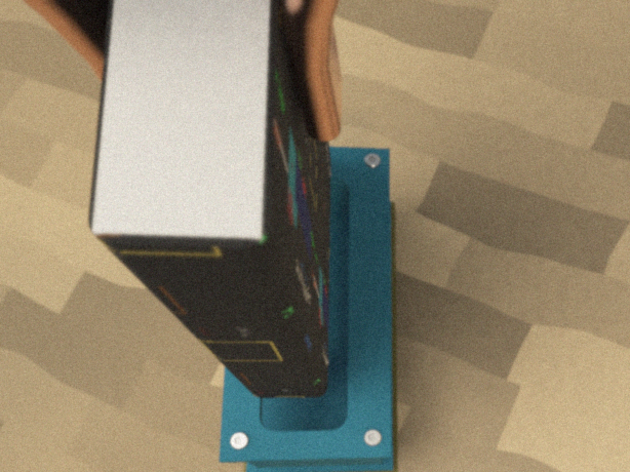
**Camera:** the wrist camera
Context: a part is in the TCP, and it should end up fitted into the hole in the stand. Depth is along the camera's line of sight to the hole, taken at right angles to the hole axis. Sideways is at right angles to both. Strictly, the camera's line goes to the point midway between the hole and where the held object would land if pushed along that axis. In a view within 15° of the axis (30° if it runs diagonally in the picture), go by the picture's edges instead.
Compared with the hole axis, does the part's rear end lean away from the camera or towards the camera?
Towards
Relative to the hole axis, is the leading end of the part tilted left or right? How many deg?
1° left
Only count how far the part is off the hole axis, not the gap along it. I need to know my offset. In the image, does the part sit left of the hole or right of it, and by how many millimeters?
Left of it, 1.0 mm
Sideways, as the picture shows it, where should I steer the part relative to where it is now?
Further right
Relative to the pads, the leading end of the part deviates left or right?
Left
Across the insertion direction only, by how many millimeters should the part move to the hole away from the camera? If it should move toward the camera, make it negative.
-8.2 mm
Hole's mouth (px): [307, 297]
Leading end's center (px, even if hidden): [292, 268]
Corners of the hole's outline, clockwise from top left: [269, 175], [349, 178], [347, 430], [258, 432]
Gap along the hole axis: 0.0047 m
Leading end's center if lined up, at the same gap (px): [304, 291]
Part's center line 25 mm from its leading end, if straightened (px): [277, 229]
